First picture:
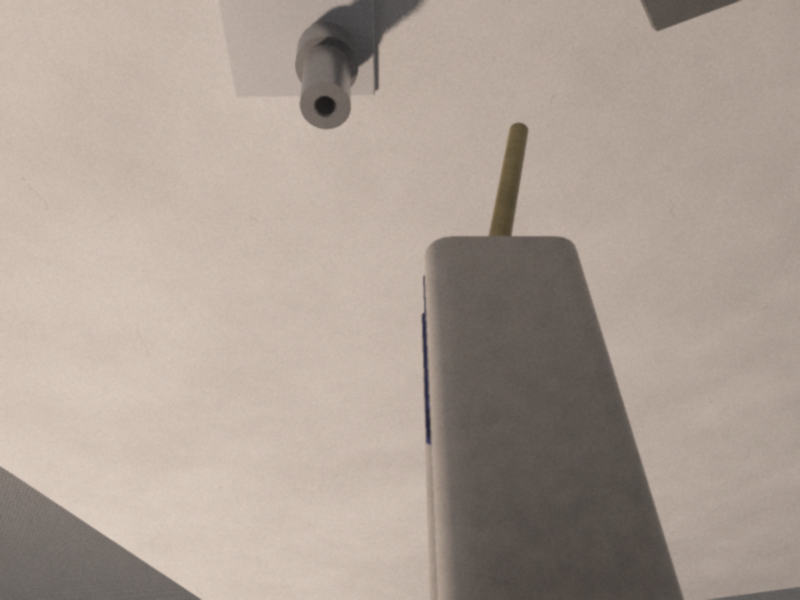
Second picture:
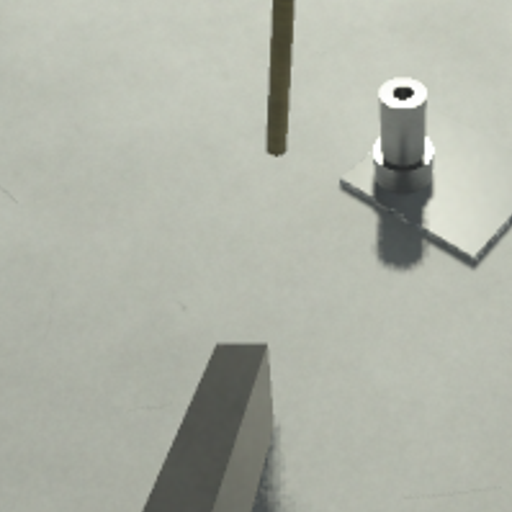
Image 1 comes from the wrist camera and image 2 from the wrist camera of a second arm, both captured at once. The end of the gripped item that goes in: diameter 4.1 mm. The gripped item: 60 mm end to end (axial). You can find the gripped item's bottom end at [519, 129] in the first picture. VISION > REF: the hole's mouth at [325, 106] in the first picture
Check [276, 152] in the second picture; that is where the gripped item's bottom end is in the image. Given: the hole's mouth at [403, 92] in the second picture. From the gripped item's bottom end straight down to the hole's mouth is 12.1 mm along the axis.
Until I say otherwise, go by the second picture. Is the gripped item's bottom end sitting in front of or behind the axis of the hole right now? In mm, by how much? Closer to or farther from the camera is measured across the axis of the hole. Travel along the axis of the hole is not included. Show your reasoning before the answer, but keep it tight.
The second picture: tip at [276, 152], hole at [403, 92]
The first picture: tip at [519, 129], hole at [325, 106]
Let g be the gap along the axis, d the offset away from the second picture's camera, and s the offset to the right in the second picture
s ≈ -28.3 mm
In the second picture it looks -11.7 mm out along the axis: 0.77 g + 0.64 d + 0.06 s = -11.7
In the first picture it looks 41.0 mm across the axis (right is positive): -0.64 d - 0.77 s = 41.0
Solving: g = 12.0 mm, d = -30.0 mm
Answer: 30.0 mm in front
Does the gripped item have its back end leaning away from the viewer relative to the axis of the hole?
yes
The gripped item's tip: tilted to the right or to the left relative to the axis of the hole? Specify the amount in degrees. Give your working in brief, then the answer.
Tip at [276, 152]
30 mm back along its center line: [283, 8]
If it were straight, that would be at [257, 28]
The difference has a component of 24.2 px to the right
At about 5.67 px/mm, that's 24.2 / 5.67 = 4.3 mm
Its back end leans asin(4.3 / 30) = 8° that way, so its tip points to the left
Answer: 8° left
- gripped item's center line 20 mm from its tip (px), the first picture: [508, 189]
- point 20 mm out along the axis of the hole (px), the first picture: [323, 156]
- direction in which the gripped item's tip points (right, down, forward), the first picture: [0.23, -0.76, 0.62]
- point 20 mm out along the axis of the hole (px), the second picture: [402, 24]
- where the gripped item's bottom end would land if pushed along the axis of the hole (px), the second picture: [282, 194]
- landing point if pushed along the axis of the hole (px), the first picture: [508, 101]
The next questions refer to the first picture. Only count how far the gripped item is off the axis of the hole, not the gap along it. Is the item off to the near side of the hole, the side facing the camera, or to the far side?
far
